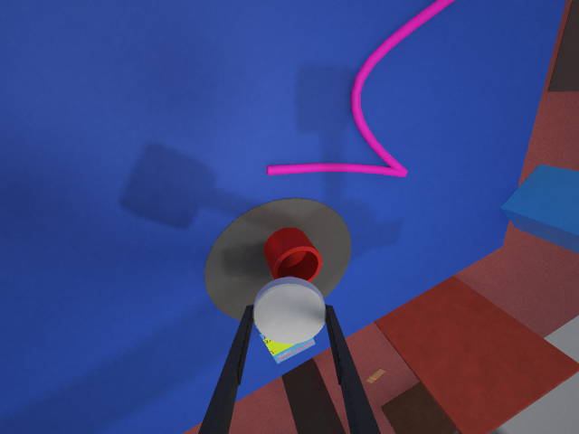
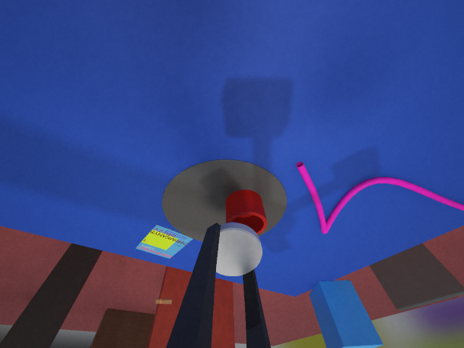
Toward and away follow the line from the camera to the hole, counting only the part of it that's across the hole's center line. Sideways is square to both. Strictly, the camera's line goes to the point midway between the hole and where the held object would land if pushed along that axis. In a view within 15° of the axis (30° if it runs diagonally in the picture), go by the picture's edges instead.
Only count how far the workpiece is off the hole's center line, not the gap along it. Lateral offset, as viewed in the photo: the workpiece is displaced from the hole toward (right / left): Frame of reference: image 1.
Left
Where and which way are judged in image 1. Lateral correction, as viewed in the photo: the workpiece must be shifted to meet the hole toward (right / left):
Right
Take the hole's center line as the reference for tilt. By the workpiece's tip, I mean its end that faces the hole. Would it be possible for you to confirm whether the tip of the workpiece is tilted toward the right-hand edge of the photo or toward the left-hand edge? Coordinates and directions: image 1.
It is tilted toward the right-hand edge.
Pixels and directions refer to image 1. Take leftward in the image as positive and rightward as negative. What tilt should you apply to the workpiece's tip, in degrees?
14°
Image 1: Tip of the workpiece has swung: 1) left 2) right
2
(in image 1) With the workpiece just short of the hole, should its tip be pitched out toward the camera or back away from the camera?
Out toward the camera
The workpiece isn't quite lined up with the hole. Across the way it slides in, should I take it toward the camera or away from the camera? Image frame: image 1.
toward
